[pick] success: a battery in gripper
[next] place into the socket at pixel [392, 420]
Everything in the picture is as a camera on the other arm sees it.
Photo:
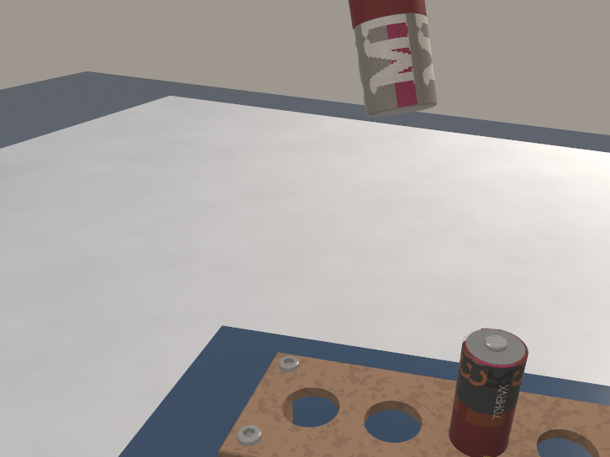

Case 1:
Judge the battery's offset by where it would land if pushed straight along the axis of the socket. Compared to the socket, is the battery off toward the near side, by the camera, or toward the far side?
Toward the far side, 11.8 mm.
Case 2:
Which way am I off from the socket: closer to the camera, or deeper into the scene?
Deeper into the scene.
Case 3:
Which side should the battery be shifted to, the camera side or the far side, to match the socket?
The camera side, 11.8 mm.
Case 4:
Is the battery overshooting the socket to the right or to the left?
left
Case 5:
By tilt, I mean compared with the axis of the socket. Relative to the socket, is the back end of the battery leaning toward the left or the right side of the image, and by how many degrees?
Toward the left side, 12 degrees
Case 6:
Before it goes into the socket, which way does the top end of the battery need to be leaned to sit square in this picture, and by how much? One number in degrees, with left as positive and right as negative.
-12°
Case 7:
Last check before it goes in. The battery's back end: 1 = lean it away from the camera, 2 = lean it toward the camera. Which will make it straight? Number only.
2
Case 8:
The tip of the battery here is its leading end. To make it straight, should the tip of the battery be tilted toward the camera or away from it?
The tip should be tilted 17° away from the camera.
